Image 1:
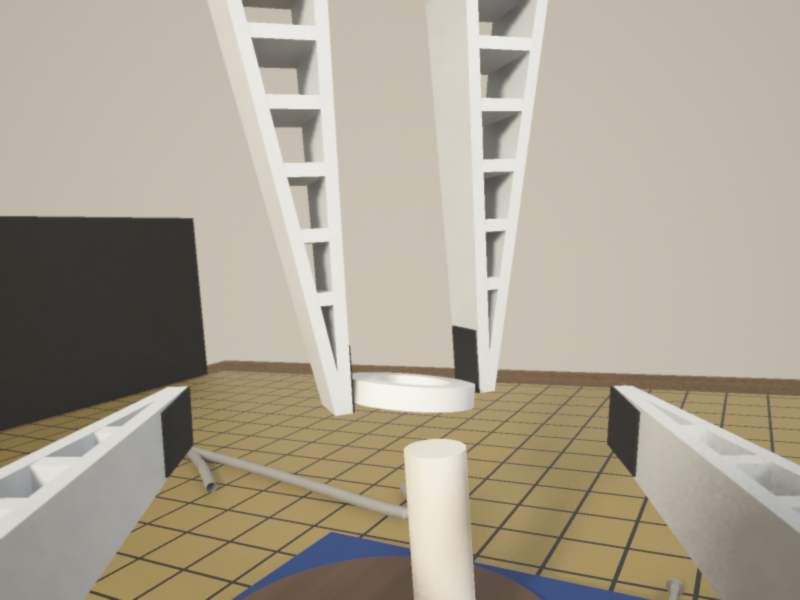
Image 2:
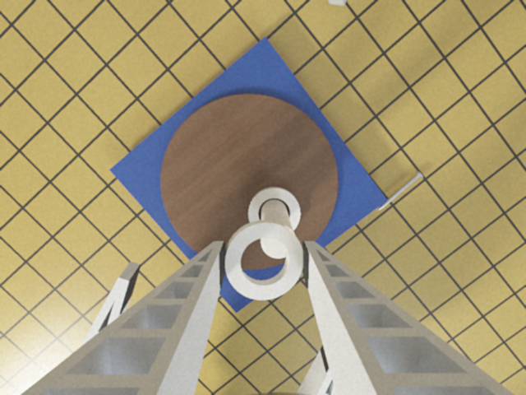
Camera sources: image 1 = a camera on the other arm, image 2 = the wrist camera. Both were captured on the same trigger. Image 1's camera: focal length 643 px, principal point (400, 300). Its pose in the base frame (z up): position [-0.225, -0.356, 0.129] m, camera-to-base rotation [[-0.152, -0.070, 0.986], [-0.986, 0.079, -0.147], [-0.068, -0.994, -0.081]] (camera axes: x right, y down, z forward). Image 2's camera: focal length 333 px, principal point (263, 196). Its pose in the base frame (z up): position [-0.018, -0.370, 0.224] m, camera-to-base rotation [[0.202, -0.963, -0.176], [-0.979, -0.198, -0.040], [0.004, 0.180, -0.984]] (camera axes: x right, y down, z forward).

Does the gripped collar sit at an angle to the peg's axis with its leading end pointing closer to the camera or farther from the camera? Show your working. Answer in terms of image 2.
If it were straight, the gripped collar would be seen about 21° from end-on
It's seen about 20° from end-on
Its back end leans 21 - 20 = 1° closer to the camera, so its leading end points farther from the camera
Final answer: farther

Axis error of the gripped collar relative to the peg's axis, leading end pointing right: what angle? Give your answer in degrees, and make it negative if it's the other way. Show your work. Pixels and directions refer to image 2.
Leading end at (262, 257)
10 mm back along its center line: (267, 265)
If it were straight, that would be at (262, 266)
The difference has a component of 4.3 px right
At about 2.54 px/mm, that's 4.3 / 2.54 = 1.7 mm
Its back end leans asin(1.7 / 10) = 10° that way, so its leading end points left
Final answer: -10

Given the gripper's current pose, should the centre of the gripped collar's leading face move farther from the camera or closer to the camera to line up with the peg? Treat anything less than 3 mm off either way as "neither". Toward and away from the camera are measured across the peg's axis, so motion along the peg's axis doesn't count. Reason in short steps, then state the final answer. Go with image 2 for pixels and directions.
Image 2: leading end at (262, 257), peg at (278, 241)
Image 1: leading end at (408, 402), peg at (434, 448)
Let g be the gap along the axis, d the offset away from image 2's camera, and s the offset to the right in image 2
s ≈ -7.4 mm
In image 2 it looks 5.6 mm out along the axis: 0.31 g + 0.95 d + 0.07 s = 5.6
In image 1 it looks 11.6 mm out along the axis: 0.95 g - 0.27 d + 0.14 s = 11.6
Solving: g = 13.8 mm, d = 1.9 mm
Final answer: neither
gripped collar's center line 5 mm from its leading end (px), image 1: (410, 382)
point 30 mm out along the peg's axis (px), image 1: (427, 334)
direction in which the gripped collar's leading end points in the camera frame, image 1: [-0.07, 1.00, -0.02]
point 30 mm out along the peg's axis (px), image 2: (282, 266)
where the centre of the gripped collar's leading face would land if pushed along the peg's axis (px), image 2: (262, 246)
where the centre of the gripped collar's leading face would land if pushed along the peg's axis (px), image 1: (412, 455)
